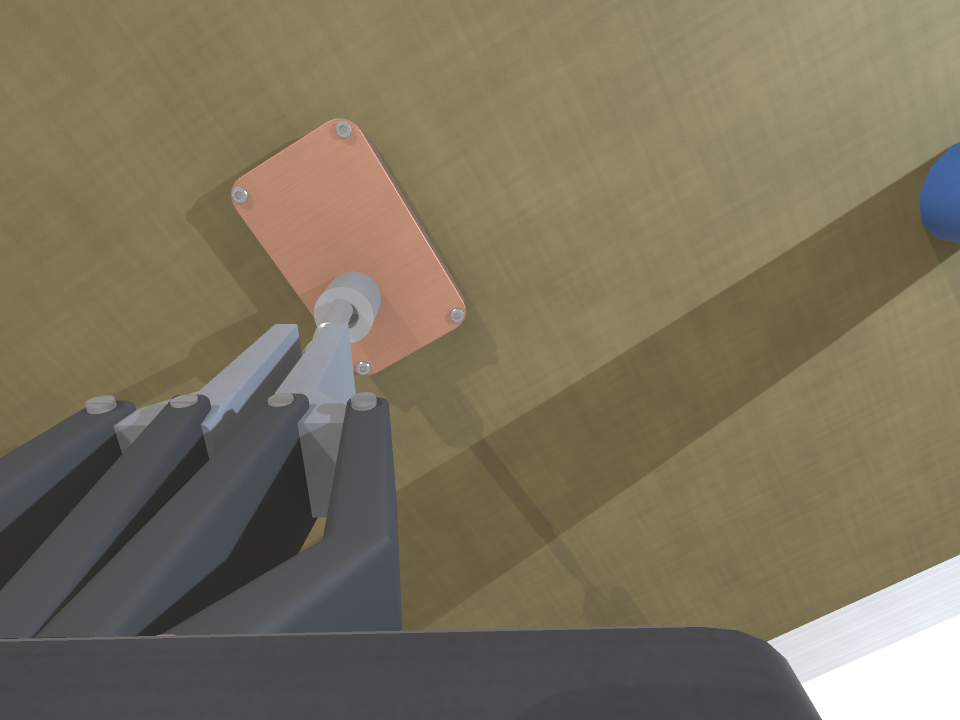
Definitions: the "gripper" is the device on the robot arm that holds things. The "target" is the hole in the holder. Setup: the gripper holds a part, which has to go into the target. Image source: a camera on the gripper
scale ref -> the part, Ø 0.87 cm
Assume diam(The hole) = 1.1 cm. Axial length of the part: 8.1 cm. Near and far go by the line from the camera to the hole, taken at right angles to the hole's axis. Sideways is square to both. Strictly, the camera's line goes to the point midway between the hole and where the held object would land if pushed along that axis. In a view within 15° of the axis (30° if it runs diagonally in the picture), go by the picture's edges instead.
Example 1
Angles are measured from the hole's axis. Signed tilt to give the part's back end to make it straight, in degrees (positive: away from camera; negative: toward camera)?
+3°

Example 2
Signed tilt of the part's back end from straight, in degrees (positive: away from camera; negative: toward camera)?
-3°

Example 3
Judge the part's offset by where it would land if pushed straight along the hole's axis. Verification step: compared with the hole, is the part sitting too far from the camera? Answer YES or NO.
NO

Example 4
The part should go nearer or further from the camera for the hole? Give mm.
Further, 2.7 mm.

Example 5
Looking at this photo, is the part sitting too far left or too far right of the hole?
It's sitting too far left.

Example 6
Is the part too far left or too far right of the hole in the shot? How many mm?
Left, 2.0 mm
